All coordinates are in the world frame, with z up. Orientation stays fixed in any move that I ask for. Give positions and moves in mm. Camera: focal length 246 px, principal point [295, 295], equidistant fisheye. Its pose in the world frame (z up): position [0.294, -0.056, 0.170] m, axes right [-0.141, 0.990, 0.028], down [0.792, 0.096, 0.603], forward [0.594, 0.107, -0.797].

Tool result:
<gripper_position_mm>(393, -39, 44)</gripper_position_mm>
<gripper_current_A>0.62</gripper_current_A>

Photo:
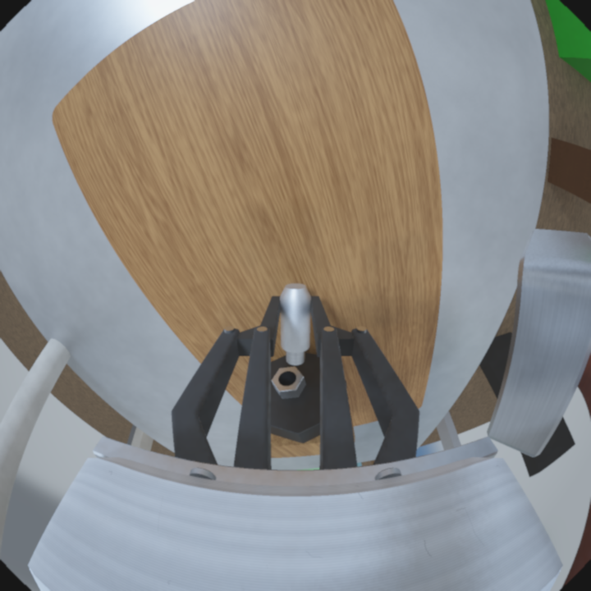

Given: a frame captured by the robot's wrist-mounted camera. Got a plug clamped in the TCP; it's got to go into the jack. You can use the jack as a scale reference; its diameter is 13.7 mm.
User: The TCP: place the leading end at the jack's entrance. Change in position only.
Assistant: (14, -4, 5)
